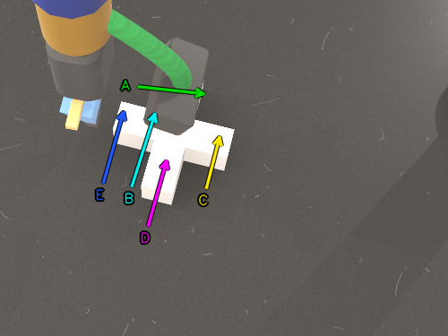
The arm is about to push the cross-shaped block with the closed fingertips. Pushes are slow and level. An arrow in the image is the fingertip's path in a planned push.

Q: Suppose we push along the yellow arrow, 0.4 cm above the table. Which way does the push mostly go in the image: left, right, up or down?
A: up

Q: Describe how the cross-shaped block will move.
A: It slides, and turns counterclockwise by about 35° (seen from above).
